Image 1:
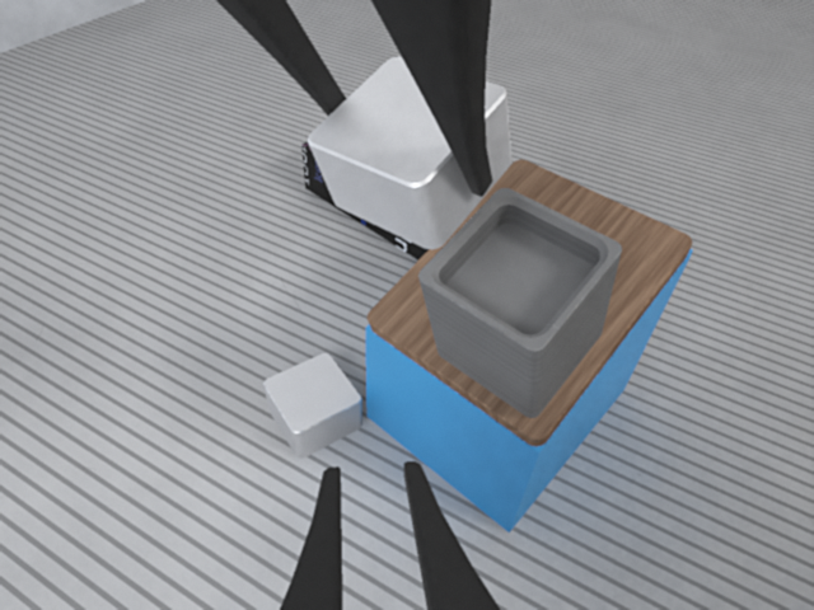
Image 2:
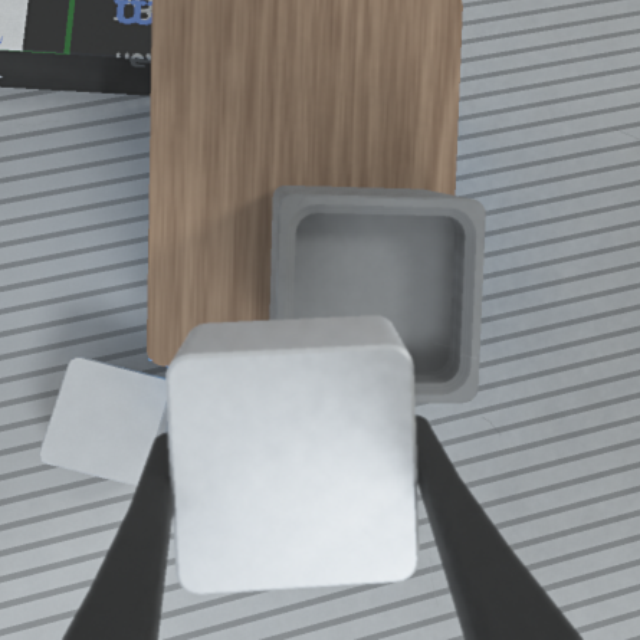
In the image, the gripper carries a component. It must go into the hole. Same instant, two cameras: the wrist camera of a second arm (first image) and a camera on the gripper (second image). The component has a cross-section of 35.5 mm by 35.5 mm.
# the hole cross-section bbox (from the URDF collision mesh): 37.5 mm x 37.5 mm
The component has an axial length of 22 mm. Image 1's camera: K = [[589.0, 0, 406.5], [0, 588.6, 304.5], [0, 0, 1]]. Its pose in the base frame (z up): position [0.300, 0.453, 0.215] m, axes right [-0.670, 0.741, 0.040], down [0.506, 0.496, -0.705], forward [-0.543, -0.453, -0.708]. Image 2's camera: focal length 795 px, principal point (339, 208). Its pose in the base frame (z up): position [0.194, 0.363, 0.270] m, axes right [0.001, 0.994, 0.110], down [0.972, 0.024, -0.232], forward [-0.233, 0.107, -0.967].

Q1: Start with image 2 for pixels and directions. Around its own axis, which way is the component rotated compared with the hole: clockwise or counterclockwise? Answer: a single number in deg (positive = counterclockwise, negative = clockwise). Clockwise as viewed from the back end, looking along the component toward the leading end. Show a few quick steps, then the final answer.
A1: Across its leading end, its midline runs from (194, 426) to (394, 415)
Matched to the hole, that would run from (194, 419) to (394, 422)
So it's rolled about 4° counterclockwise
Answer: 4

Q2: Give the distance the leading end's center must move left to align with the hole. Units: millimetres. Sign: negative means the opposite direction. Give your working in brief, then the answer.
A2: Leading end at (295, 420), hole at (380, 301)
Gap along the axis ≈ 35.8 mm
Pushed straight in, it lands at (286, 365)
Its miss has a component of 93.9 px left
Scale that way ≈ 4.59 px/mm
Offset = 93.9 / 4.59 = 20.5 mm
Answer: -20.5

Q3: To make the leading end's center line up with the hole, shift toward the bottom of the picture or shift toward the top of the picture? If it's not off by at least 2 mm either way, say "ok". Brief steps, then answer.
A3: Leading end at (295, 420), hole at (380, 301)
Gap along the axis ≈ 35.8 mm
Pushed straight in, it lands at (286, 365)
Its miss has a component of 62.5 px toward the bottom of the picture
Scale that way ≈ 4.56 px/mm
Offset = 62.5 / 4.56 = 13.7 mm
Answer: Up
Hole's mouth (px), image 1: (518, 261)
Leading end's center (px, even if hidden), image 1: (421, 182)
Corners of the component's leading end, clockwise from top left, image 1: (410, 123), (513, 160), (436, 252), (332, 203)
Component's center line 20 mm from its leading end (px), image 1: (406, 120)
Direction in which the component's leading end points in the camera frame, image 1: [0.20, 0.55, 0.81]
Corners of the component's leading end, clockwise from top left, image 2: (189, 326), (391, 317), (397, 512), (199, 524)
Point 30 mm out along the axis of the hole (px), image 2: (406, 331)
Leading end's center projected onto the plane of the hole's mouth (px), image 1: (437, 262)

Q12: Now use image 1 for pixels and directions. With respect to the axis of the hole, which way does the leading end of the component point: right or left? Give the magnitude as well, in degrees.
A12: Right, 2 deg

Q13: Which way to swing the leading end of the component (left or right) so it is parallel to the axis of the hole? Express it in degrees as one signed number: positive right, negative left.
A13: -2
